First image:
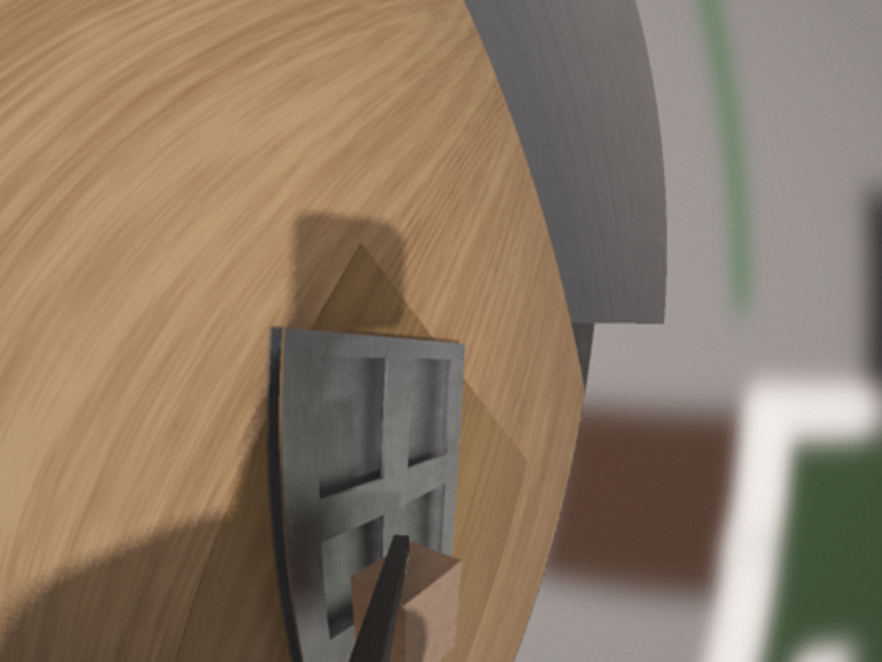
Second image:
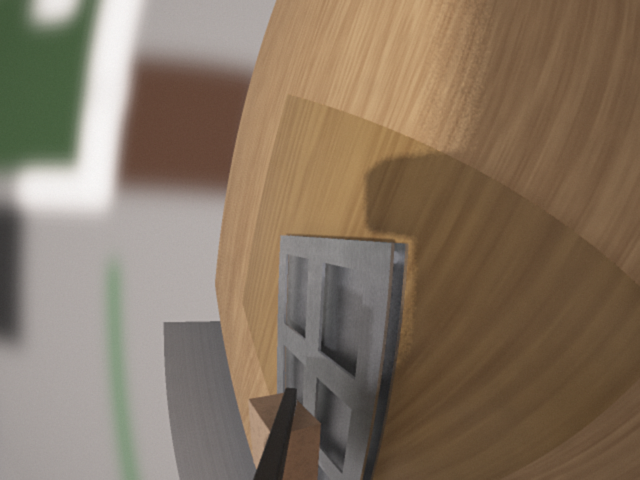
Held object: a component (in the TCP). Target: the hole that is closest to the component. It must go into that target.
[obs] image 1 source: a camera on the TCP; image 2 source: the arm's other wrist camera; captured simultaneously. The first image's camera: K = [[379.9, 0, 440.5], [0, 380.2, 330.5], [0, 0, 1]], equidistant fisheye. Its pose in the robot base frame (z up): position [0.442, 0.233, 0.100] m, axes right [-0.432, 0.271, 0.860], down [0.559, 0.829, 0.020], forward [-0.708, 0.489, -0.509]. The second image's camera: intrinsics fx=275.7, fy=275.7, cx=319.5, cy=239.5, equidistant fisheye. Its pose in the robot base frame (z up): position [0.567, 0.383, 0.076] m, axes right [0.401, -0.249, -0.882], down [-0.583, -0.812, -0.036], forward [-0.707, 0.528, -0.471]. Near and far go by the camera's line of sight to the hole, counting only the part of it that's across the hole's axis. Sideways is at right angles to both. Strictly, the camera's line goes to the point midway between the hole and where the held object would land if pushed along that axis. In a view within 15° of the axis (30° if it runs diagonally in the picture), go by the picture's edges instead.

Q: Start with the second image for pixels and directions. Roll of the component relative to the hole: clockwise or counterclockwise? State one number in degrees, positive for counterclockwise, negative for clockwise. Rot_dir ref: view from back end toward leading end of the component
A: 2
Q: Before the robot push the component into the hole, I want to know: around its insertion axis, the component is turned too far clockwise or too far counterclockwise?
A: Too far counterclockwise
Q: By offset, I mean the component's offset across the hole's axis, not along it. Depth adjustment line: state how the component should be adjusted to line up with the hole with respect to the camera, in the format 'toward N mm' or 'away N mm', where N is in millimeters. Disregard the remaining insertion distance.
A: away 4.6 mm
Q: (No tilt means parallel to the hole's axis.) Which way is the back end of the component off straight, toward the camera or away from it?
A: Toward the camera, by 3°.
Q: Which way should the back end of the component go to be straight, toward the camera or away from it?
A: Away from the camera, by 3°.
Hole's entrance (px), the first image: (356, 578)
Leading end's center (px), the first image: (383, 604)
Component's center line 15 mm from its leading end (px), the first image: (417, 621)
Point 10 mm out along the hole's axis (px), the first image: (375, 588)
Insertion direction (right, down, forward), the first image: [-0.86, -0.02, 0.51]
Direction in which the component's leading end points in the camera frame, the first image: [-0.83, -0.03, 0.55]
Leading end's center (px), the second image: (302, 440)
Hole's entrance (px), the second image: (329, 427)
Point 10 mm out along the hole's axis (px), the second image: (312, 431)
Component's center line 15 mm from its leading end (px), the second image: (275, 448)
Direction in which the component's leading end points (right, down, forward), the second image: [0.85, 0.04, 0.52]
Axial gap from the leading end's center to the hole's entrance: 18.3 mm
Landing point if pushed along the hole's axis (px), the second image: (334, 431)
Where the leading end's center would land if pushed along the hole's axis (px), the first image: (346, 586)
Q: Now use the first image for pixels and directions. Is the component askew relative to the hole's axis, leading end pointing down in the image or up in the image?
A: Up
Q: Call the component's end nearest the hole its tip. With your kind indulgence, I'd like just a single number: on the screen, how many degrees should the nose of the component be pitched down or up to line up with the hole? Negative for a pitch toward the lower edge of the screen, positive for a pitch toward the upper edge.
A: -3°
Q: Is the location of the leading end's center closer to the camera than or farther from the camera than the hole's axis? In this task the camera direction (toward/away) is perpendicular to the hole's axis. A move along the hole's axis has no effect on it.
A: Closer
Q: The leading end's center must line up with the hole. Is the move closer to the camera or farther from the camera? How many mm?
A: 3.4 mm farther
